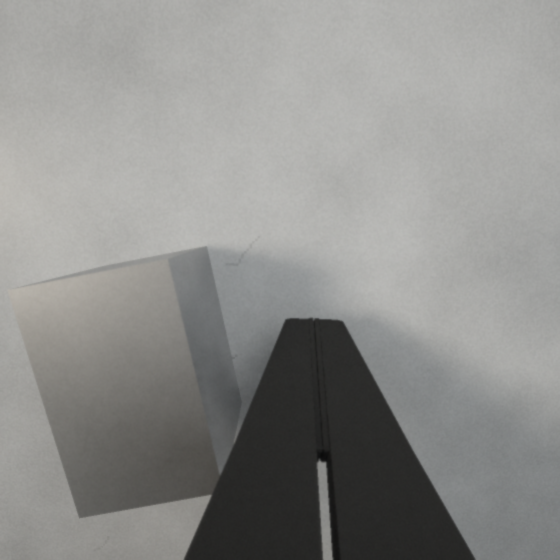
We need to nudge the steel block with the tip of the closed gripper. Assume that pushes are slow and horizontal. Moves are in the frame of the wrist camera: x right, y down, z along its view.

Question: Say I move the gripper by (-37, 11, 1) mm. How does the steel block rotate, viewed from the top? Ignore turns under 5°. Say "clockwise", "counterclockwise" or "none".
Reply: clockwise

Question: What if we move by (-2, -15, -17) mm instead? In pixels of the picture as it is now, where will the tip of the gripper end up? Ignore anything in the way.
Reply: (309, 265)

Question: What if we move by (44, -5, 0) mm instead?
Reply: (482, 303)
